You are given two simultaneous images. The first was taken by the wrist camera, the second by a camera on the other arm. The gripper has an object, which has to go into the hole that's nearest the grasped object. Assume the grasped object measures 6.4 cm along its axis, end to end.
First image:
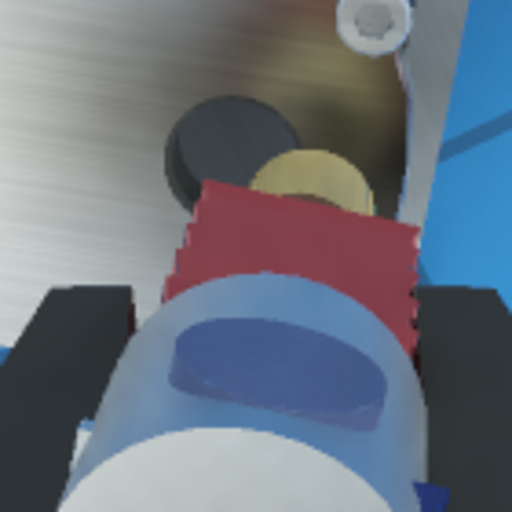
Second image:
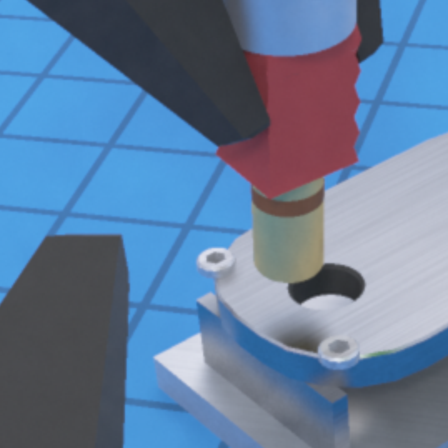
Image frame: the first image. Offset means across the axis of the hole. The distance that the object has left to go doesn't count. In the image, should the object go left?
Yes
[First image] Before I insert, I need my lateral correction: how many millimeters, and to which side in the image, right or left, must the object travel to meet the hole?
7 mm, left
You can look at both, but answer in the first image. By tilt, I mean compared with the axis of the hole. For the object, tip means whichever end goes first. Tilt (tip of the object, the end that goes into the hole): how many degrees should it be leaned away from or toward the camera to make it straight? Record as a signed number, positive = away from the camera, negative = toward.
-4°
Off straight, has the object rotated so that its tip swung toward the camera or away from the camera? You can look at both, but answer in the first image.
Away from the camera
